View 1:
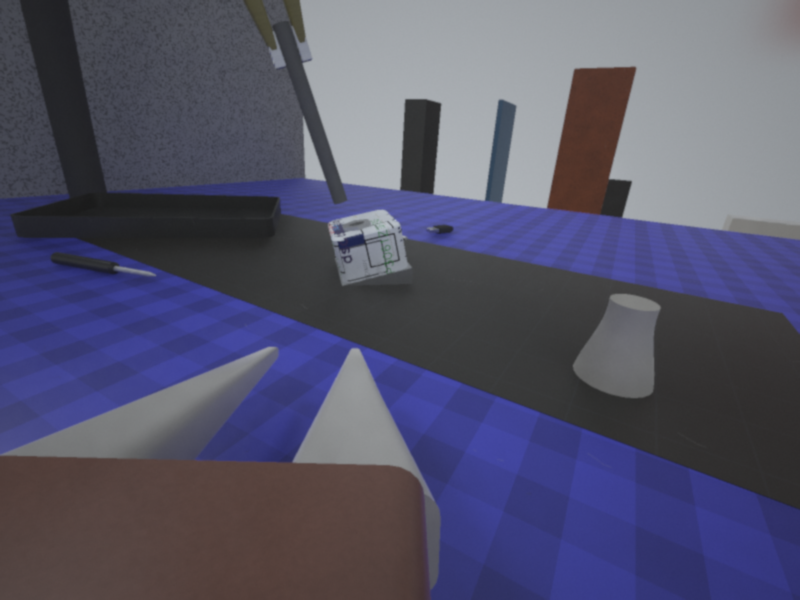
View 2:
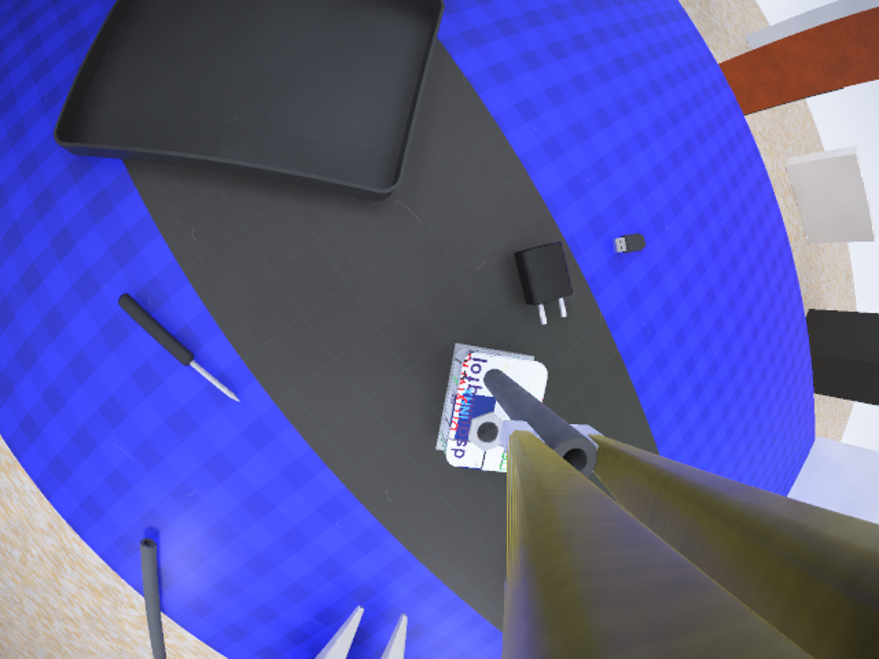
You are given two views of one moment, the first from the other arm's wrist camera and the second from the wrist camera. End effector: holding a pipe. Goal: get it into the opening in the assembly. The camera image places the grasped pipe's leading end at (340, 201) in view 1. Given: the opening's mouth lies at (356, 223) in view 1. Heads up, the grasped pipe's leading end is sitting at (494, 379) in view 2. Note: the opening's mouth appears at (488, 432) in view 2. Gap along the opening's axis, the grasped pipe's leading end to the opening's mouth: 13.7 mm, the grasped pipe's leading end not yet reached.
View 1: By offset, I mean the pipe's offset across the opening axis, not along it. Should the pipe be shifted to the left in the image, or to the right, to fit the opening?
It should be shifted to the right.
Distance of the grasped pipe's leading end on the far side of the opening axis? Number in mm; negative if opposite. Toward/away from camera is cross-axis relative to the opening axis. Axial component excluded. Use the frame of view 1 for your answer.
34
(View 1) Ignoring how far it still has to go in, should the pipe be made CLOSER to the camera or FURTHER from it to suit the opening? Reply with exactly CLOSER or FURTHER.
CLOSER
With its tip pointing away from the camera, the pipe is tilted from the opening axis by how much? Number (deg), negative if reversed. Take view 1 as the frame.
1
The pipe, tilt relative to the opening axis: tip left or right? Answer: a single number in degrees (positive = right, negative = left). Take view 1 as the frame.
5
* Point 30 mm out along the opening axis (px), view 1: (347, 186)
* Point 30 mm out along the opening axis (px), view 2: (500, 447)
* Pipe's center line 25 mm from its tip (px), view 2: (501, 387)
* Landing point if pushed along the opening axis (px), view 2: (489, 376)
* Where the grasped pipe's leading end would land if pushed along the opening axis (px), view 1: (344, 217)
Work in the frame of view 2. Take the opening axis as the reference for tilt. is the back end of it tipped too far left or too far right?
left
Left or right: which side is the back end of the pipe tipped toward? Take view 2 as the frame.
Left
